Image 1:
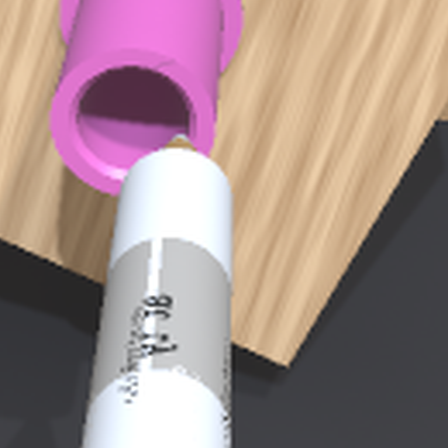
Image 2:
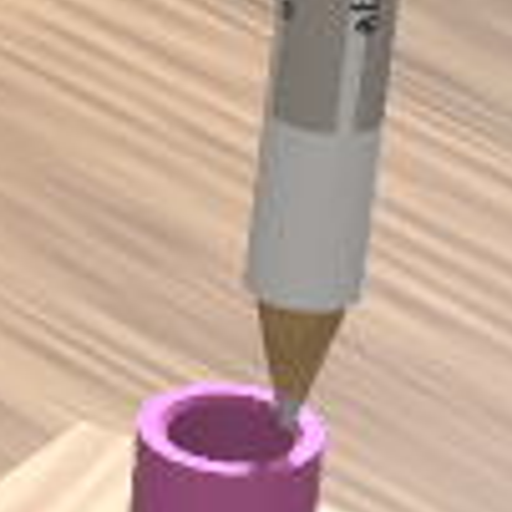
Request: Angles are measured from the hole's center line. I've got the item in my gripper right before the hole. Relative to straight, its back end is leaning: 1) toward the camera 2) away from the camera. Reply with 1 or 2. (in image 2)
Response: 2
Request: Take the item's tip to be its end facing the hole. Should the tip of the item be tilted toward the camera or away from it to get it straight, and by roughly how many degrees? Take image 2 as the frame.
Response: Away from the camera, 4°
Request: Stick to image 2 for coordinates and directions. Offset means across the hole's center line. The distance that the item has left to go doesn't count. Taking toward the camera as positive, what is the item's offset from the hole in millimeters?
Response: 1 mm
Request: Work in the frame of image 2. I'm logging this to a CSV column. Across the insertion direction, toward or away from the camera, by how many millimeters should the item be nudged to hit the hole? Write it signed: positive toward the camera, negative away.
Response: -1
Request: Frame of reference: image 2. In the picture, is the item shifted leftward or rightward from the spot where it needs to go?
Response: It's shifted rightward.
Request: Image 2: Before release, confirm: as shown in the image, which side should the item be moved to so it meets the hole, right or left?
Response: Left
